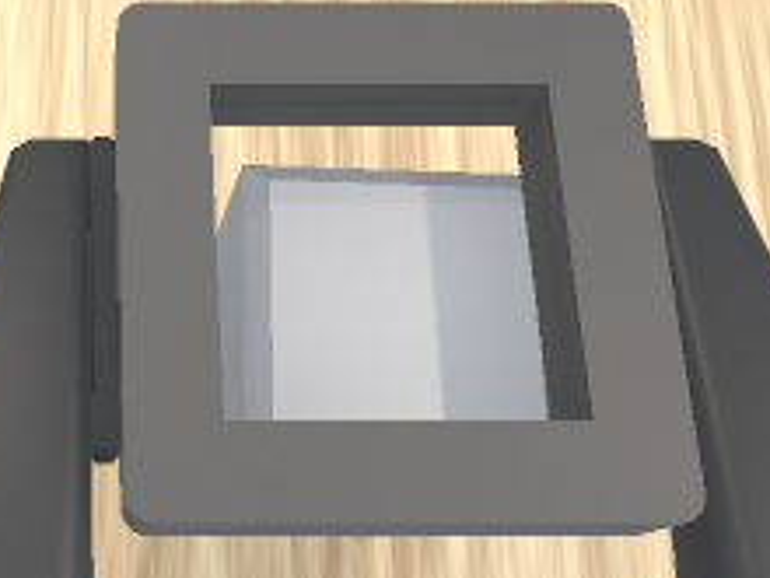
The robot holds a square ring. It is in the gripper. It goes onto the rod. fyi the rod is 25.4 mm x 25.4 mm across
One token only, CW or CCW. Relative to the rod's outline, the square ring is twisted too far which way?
CCW
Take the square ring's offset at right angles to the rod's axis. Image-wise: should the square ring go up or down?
Down
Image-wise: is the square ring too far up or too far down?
Too far up
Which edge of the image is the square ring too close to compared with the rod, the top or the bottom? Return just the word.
top
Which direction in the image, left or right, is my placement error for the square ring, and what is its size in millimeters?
Left, 3.1 mm
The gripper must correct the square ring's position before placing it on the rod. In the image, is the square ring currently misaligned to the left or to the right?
To the left
